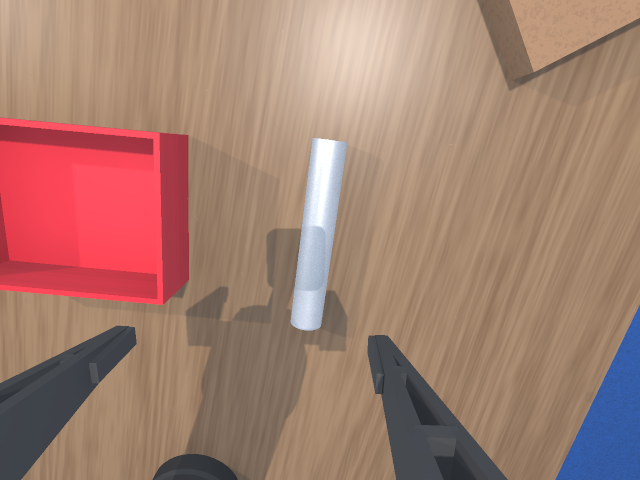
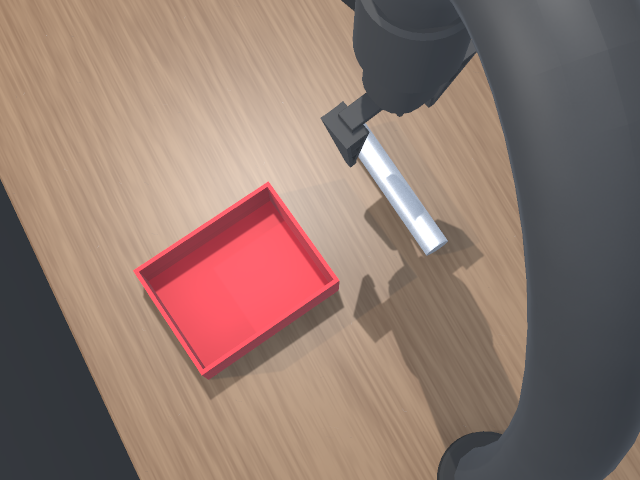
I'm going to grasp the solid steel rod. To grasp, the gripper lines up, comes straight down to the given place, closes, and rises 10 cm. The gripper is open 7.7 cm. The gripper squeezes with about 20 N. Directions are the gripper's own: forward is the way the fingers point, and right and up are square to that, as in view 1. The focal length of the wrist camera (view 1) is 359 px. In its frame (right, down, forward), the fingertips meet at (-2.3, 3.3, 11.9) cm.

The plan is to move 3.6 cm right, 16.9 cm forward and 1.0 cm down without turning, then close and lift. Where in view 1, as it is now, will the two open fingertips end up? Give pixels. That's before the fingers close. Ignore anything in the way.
(292, 239) and (389, 242)

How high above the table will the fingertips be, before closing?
1.1 cm

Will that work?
Yes.

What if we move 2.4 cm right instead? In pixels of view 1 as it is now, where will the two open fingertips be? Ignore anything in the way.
(207, 337) and (439, 345)

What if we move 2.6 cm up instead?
(128, 261) and (372, 269)
